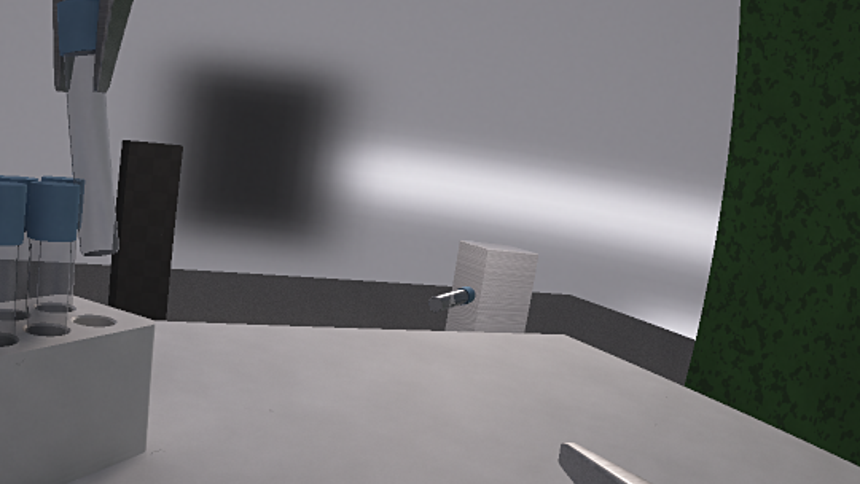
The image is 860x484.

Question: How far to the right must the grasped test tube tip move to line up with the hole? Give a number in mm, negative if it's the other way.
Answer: 0

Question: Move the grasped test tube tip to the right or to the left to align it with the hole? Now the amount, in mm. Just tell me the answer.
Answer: 0 mm

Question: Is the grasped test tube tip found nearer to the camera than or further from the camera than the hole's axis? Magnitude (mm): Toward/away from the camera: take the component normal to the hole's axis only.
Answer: Nearer, 1 mm

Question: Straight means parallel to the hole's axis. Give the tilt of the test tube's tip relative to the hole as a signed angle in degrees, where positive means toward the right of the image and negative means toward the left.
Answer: +10°

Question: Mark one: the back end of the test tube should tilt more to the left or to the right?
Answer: right

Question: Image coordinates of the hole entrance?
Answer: [94, 320]

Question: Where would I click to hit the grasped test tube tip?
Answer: [100, 253]

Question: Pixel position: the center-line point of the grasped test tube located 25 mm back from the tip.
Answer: [91, 165]

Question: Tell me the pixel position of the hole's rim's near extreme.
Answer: [93, 326]

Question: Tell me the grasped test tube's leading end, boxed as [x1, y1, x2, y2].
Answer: [83, 249, 117, 256]

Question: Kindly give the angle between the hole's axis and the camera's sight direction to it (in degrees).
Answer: 75 degrees

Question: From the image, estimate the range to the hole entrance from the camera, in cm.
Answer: 20.6 cm

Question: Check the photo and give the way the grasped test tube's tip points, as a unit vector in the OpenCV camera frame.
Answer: [0.06, 0.97, 0.25]

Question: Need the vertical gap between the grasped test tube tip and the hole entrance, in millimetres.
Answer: 20 mm

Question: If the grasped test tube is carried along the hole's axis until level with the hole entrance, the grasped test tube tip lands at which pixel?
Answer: [95, 321]
